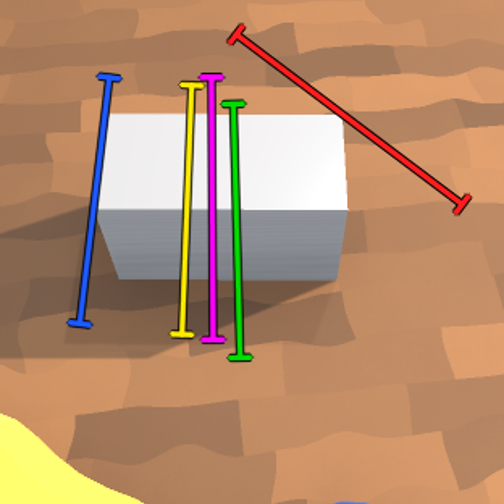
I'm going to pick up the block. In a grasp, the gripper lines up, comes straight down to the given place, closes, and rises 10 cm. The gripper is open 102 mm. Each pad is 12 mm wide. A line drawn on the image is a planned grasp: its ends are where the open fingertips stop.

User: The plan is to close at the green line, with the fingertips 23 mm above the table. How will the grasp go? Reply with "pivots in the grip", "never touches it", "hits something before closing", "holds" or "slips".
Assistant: holds
